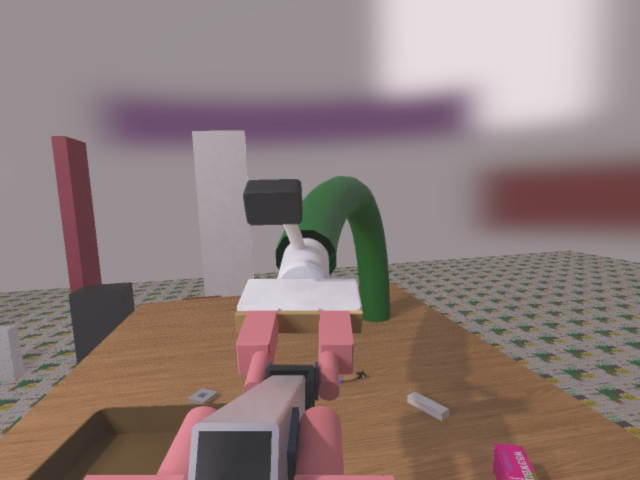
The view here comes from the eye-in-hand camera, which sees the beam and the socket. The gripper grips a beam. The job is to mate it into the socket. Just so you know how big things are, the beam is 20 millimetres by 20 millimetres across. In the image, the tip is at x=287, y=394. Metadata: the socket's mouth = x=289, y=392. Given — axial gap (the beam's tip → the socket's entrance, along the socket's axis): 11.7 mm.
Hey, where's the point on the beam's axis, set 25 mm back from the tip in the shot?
x=282, y=401

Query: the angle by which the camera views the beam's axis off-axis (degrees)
9

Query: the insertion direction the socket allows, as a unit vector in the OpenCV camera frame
[0.01, 0.27, 0.96]

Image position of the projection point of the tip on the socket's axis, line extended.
x=287, y=395

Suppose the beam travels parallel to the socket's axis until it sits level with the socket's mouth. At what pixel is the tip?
x=289, y=391

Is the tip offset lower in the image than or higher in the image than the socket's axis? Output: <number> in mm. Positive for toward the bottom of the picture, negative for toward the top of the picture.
0
